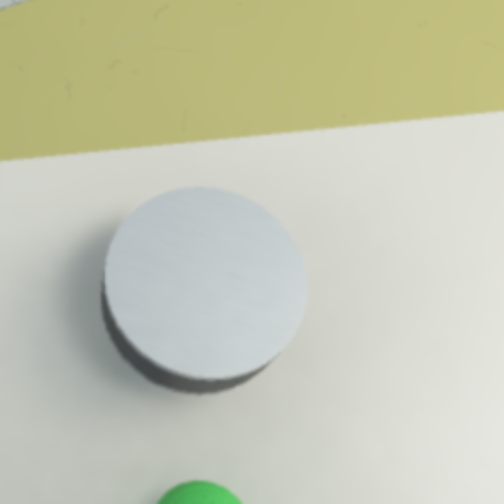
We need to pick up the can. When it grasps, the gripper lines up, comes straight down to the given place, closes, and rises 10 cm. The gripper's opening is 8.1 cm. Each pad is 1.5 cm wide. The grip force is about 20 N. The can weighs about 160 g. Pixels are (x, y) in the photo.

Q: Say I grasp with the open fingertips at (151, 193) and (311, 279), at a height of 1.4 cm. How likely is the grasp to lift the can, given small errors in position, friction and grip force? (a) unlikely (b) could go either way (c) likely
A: b
